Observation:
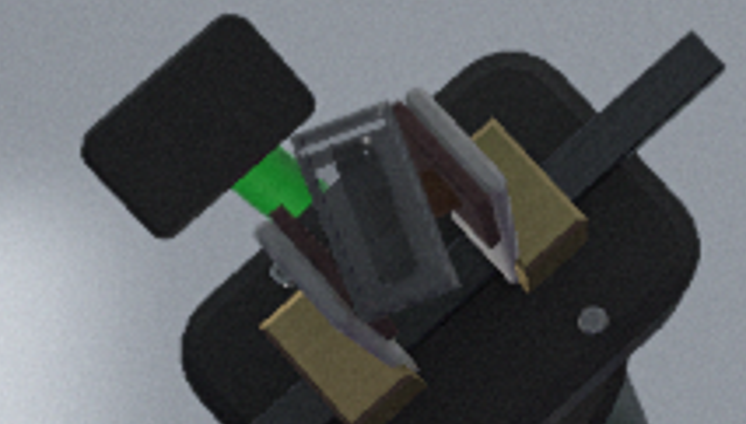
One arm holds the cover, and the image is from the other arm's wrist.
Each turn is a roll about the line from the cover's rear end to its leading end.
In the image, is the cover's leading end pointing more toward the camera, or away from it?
toward
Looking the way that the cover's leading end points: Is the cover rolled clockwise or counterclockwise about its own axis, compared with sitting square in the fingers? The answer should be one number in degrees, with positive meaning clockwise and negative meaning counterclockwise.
-21
